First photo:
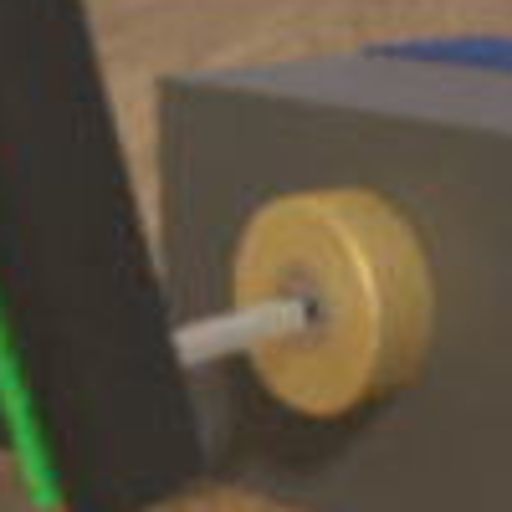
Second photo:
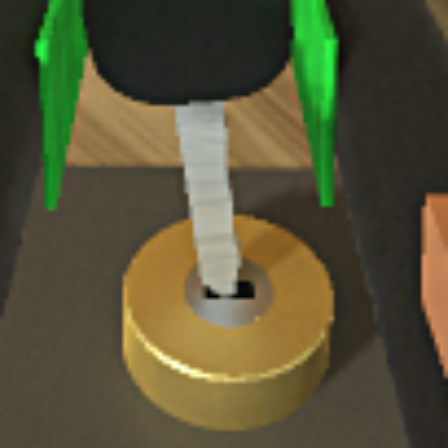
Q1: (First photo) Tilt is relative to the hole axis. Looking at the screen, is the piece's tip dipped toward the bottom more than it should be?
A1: No
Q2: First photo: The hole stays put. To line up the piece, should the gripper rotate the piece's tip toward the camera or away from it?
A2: Rotate the tip 7° toward the camera.
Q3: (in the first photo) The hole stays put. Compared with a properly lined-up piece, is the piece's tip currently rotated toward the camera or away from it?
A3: The tip is rotated 7° away from the camera.
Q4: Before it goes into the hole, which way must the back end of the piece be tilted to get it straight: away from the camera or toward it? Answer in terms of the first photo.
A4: The back end must be tilted 7° away from the camera.
